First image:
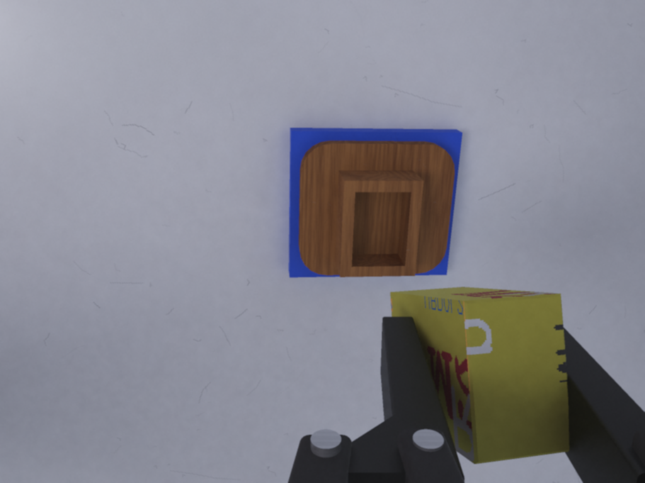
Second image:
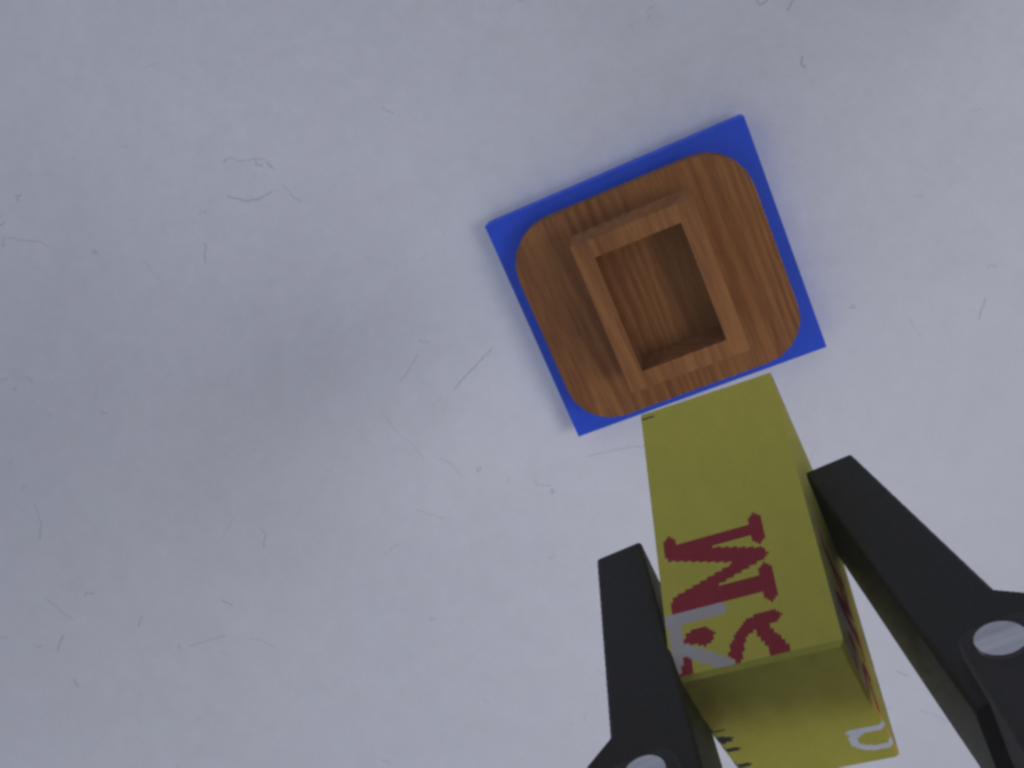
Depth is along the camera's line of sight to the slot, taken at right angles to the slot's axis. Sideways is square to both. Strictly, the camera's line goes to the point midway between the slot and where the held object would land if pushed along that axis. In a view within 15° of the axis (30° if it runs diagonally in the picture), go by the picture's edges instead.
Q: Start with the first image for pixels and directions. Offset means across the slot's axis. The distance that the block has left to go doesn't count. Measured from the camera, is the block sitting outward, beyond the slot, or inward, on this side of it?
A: Inward
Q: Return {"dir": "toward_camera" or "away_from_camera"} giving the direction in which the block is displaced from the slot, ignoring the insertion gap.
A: {"dir": "toward_camera"}
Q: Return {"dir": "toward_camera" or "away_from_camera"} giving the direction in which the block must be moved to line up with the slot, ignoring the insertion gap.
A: {"dir": "away_from_camera"}
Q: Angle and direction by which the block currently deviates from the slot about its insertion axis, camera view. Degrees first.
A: 2° counterclockwise
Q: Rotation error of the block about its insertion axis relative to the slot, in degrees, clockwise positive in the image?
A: -2
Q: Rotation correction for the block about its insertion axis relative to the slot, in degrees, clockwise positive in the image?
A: +2
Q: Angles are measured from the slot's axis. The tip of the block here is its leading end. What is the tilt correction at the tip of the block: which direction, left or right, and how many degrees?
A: Right, 16°
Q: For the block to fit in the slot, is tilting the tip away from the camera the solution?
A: No
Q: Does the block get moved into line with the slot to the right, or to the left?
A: right
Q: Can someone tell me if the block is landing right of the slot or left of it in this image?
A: It's landing left of it.
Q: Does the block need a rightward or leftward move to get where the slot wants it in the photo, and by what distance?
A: Rightward, 4.4 mm
